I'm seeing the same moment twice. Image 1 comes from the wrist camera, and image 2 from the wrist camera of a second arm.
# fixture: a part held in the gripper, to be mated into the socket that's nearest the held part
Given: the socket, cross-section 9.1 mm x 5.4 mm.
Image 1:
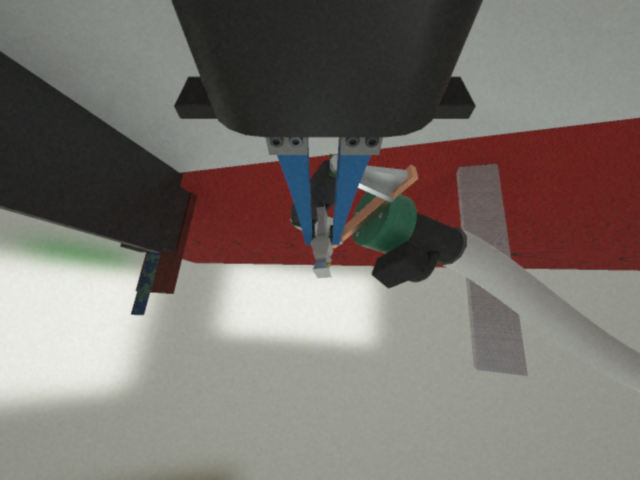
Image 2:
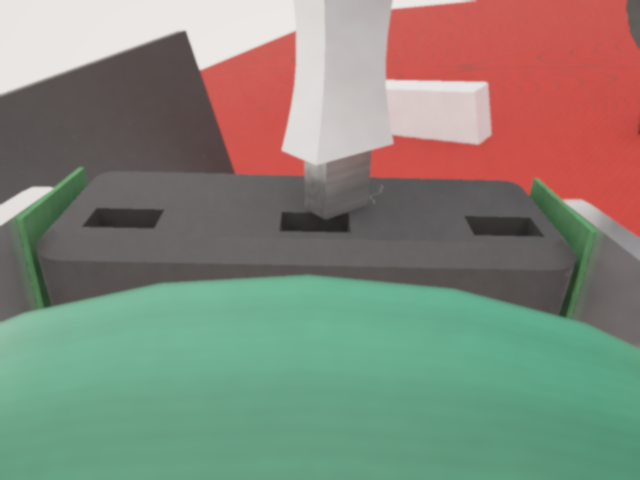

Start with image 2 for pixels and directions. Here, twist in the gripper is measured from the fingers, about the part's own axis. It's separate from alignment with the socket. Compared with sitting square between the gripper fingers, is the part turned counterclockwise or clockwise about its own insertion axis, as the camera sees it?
Counterclockwise

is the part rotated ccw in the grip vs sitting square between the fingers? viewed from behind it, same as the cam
yes

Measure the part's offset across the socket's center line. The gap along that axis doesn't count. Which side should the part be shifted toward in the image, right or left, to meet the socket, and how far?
Left, 3 mm

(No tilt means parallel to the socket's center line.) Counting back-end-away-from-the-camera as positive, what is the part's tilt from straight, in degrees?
2 degrees

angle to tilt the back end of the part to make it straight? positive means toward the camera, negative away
+2°

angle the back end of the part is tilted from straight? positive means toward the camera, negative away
-2°

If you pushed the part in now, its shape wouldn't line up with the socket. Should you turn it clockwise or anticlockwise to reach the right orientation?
Turn it clockwise.

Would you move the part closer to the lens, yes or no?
Yes

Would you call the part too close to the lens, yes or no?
No
